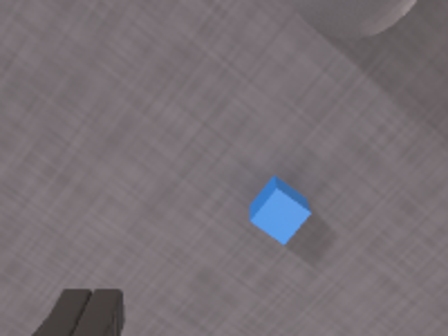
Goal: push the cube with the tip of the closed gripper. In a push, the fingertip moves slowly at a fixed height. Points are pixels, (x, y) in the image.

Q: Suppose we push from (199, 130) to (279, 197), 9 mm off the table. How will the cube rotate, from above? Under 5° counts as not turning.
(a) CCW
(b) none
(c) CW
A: c
